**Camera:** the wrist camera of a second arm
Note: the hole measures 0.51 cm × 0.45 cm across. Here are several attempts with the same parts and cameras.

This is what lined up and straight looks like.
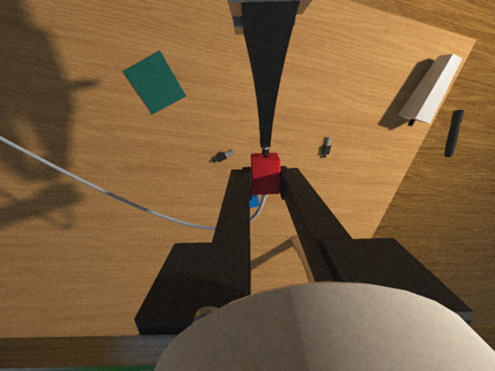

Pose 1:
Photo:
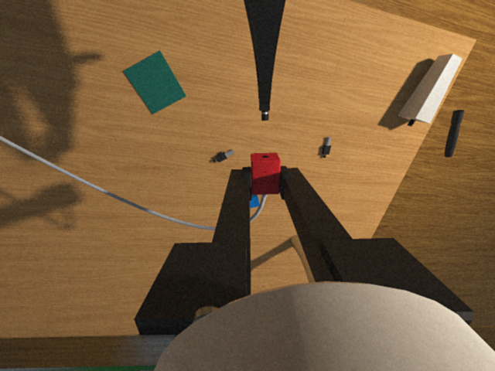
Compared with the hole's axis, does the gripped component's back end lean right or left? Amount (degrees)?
Left, 2°
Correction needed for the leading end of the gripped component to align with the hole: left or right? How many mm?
0 mm
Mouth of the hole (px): [264, 156]
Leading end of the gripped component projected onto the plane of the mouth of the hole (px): [264, 153]

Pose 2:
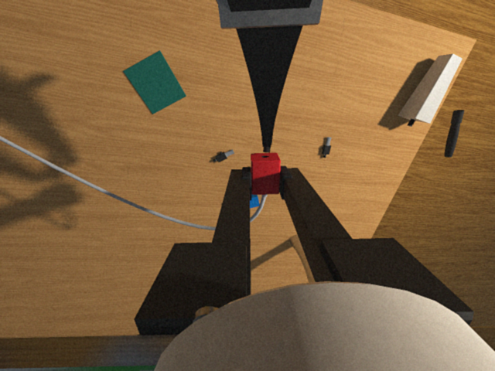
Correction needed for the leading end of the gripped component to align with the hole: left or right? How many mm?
Left, 1 mm
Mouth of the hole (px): [264, 156]
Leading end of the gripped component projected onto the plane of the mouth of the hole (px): [265, 155]

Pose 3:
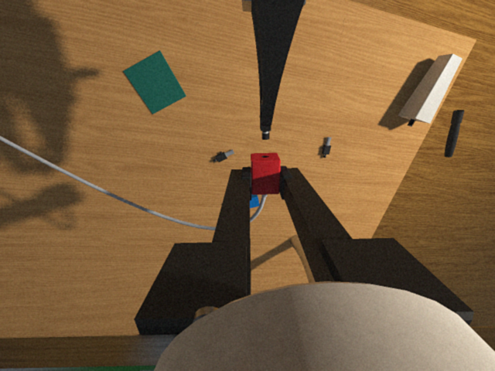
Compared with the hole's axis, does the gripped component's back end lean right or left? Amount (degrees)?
0°
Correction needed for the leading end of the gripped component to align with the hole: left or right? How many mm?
0 mm
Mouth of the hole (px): [264, 156]
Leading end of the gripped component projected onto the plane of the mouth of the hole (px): [264, 156]

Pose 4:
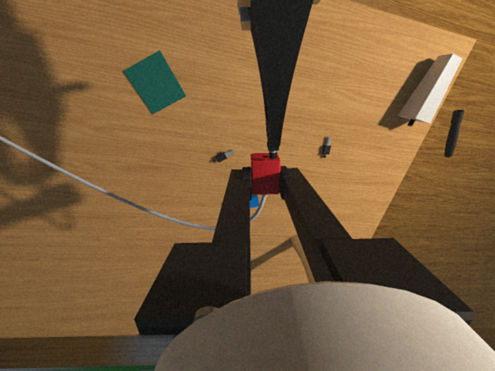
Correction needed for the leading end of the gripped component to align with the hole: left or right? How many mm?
Left, 5 mm
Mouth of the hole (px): [264, 156]
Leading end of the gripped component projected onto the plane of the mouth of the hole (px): [272, 161]
